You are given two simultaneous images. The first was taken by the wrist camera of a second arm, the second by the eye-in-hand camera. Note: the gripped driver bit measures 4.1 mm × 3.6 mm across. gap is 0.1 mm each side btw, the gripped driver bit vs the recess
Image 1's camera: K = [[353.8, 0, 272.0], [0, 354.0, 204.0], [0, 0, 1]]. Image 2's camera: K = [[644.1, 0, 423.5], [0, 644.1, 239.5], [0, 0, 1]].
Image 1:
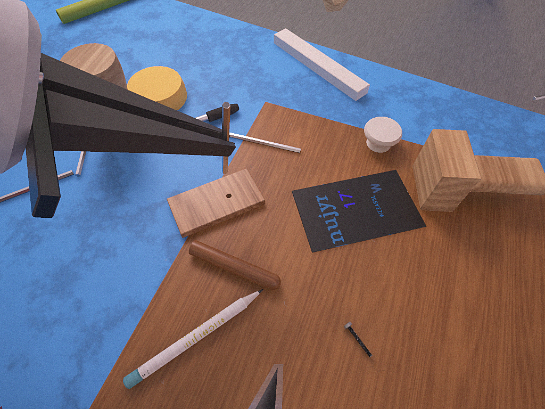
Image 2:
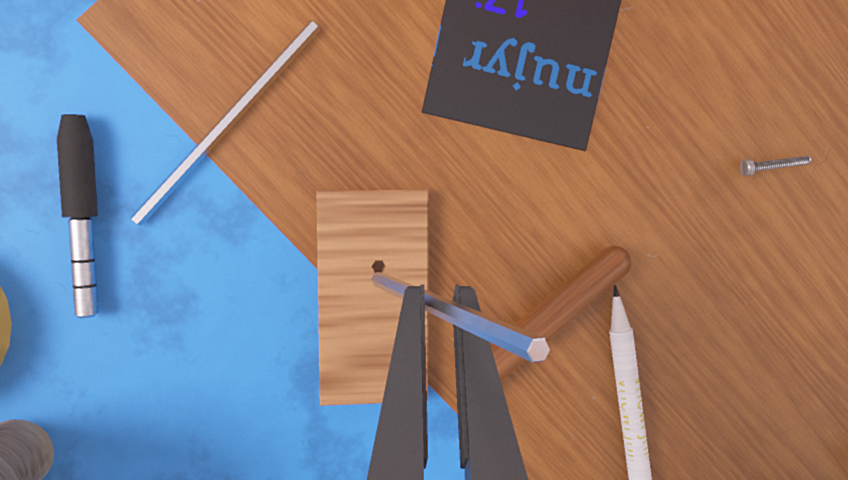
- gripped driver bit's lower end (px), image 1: (224, 171)
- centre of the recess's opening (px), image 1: (228, 195)
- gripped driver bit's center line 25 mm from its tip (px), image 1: (225, 155)
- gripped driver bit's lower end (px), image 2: (377, 279)
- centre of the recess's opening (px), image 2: (378, 266)
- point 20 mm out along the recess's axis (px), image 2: (381, 276)
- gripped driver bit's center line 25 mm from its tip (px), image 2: (410, 293)
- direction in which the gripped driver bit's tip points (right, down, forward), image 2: [-0.37, -0.08, 0.93]
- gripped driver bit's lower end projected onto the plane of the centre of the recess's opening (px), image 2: (374, 264)
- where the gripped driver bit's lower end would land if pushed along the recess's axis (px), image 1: (228, 194)
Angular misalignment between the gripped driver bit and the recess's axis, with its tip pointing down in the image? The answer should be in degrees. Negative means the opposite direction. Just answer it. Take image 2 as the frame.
+1
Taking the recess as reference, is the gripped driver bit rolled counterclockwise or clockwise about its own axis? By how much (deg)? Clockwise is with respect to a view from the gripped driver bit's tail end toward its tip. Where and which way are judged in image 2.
1 degree clockwise
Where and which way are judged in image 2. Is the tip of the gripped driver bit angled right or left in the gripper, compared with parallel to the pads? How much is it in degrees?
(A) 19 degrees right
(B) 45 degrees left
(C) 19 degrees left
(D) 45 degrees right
C
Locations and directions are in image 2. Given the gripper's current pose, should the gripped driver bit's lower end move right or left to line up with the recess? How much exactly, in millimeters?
1.5 mm right
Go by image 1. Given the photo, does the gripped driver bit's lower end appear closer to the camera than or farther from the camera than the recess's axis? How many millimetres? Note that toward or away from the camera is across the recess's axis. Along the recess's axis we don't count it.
1.6 mm farther
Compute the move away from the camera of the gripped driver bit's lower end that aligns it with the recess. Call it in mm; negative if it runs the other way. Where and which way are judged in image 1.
-1.6
